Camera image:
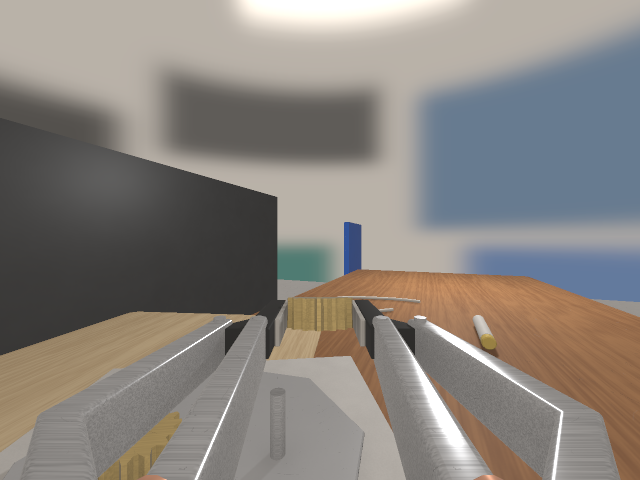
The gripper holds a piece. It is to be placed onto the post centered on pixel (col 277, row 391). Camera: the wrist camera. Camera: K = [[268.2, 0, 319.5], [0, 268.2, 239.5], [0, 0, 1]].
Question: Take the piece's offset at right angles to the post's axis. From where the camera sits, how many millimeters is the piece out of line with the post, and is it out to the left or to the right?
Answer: 20.7 mm, to the right

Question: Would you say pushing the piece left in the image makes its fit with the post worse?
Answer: No

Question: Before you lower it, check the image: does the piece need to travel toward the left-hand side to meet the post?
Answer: Yes

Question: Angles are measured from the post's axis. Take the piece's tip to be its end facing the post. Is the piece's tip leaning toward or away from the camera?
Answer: It's leaning toward the camera.

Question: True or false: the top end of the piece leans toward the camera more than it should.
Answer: False

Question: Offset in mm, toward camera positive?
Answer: -18.4 mm

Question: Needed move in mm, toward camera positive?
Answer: 18.4 mm

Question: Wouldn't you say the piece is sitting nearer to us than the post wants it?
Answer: No
